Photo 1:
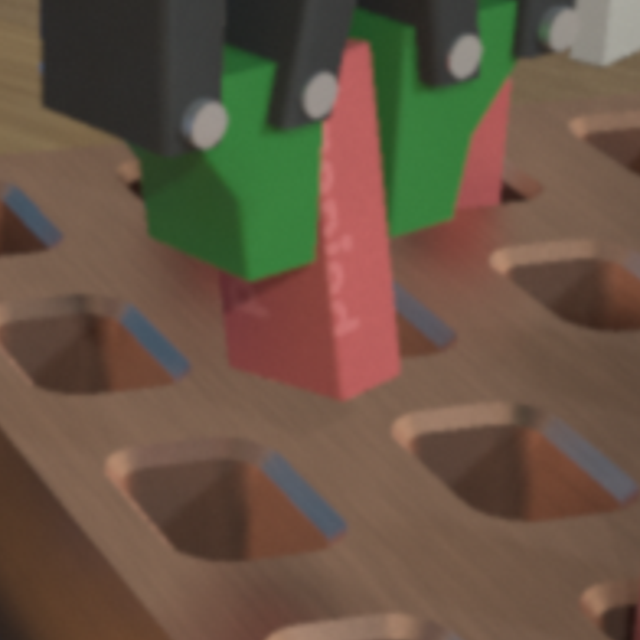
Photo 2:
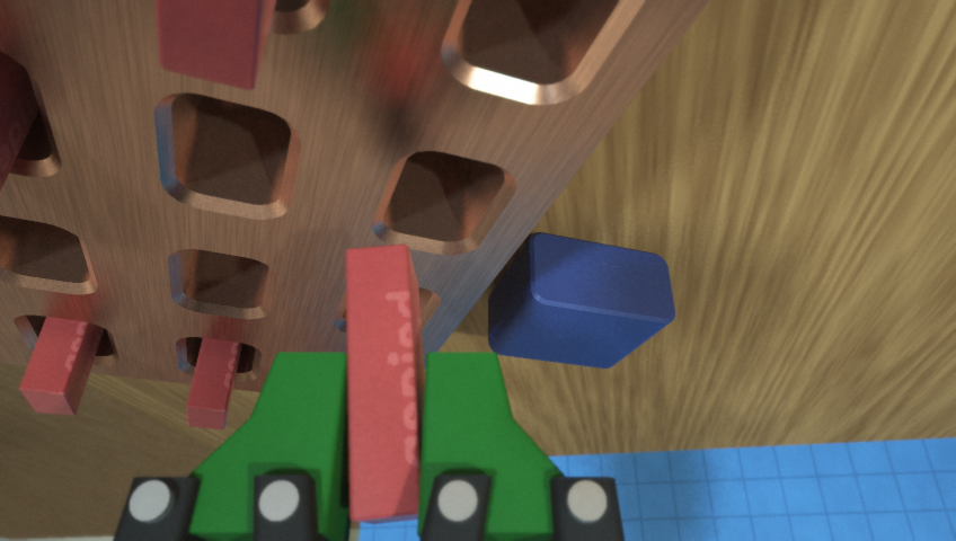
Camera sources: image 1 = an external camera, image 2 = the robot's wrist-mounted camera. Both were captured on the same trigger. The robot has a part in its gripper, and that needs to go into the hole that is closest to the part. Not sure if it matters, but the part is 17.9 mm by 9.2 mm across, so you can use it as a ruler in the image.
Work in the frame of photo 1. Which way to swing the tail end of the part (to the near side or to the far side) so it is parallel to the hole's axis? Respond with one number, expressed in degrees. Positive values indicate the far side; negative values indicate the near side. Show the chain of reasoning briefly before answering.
Leading end at [313, 371]
10 mm back along its center line: [304, 285]
If it were straight, that would be at [320, 286]
The difference has a component of 0.7 px to the far side
At about 3.53 px/mm, that's 0.7 / 3.53 = 0.2 mm
Its tail end leans asin(0.2 / 10) = 1° that way, so its leading end points to the near side
So: -1

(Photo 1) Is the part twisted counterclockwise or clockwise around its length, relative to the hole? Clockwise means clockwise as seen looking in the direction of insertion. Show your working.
Across its leading end, its midline runs from [283, 385] to [343, 357]
Matched to the hole, that would run from [274, 381] to [352, 361]
So it's rolled about 20° counterclockwise
So: Counterclockwise

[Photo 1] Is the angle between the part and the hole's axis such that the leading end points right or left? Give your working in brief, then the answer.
Leading end at [313, 371]
10 mm back along its center line: [304, 285]
If it were straight, that would be at [320, 286]
The difference has a component of 15.6 px left
At about 9.47 px/mm, that's 15.6 / 9.47 = 1.6 mm
Its tail end leans asin(1.6 / 10) = 9° that way, so its leading end points right
So: Right

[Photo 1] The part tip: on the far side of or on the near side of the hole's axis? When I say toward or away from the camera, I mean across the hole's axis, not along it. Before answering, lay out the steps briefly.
Photo 1: leading end at [313, 371], hole at [223, 496]
Photo 2: leading end at [384, 268], hole at [440, 209]
Let g be the gap along the axis, d the offset away from photo 1's camera, and s the offset to the right in photo 1
s ≈ 8.7 mm
In photo 1 it looks 14.2 mm out along the axis: 0.9 g + 0.44 d - 0.01 s = 14.2
In photo 2 it looks -8.4 mm across the axis (right is positive): -0.65 d - 0.76 s = -8.4
Solving: g = 14.5 mm, d = 2.8 mm
So: Far side

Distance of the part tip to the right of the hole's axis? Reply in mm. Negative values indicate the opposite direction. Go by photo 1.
+8.7

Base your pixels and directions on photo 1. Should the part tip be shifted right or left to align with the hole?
Left
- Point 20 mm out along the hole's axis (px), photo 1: [234, 329]
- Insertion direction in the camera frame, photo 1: [0.00, 0.92, 0.40]
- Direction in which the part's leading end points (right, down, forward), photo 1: [0.16, 0.92, 0.35]
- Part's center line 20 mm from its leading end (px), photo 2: [389, 394]
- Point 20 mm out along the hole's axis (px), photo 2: [436, 311]
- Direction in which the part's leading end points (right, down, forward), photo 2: [-0.10, -0.92, 0.39]
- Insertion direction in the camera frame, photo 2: [0.00, -0.86, 0.51]
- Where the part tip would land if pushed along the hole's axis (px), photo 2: [391, 194]
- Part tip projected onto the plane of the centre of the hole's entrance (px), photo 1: [304, 492]

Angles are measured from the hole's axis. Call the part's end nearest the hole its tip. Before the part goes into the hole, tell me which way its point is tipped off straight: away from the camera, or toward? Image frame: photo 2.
Toward

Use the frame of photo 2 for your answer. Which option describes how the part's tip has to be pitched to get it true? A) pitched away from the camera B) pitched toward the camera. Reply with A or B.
A
